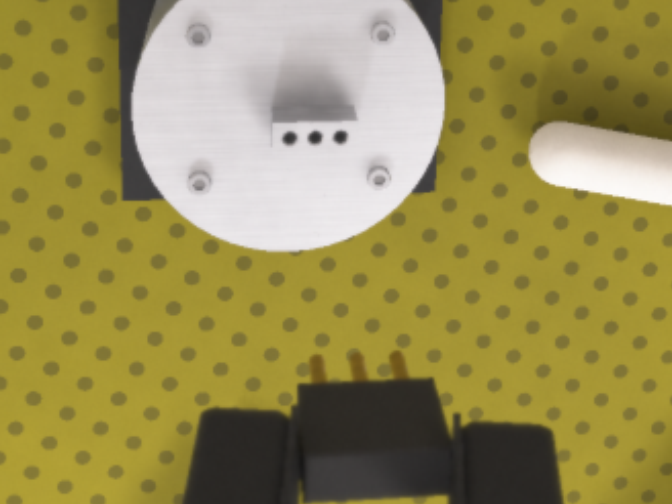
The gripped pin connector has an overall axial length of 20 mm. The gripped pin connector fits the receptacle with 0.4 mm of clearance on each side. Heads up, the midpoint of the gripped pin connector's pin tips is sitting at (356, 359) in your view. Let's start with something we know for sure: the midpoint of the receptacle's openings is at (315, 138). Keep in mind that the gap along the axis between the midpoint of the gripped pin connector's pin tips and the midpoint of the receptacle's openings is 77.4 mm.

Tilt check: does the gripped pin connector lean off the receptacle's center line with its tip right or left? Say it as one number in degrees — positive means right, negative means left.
0

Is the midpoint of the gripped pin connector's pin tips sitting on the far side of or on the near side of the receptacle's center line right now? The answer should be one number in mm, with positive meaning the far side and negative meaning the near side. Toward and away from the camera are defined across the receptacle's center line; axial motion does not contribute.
-5

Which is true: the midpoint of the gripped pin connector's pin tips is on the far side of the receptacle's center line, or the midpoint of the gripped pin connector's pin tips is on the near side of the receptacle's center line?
Near side

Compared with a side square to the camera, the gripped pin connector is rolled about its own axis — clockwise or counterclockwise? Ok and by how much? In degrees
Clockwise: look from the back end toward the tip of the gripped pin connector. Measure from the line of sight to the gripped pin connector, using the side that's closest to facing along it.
11° clockwise
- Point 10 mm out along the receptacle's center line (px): (319, 160)
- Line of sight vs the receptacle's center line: 24°
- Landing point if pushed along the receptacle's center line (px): (312, 116)
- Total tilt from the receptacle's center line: 0°
